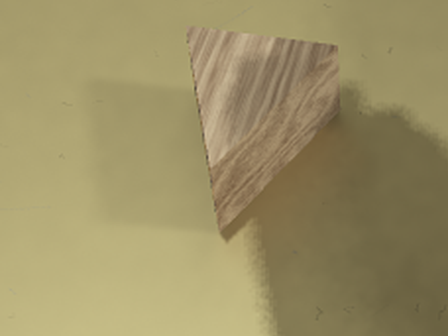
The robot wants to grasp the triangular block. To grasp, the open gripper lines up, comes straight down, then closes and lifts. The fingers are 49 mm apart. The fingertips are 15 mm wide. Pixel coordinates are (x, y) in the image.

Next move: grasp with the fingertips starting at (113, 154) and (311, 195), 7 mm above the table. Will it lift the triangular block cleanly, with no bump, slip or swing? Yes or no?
Yes
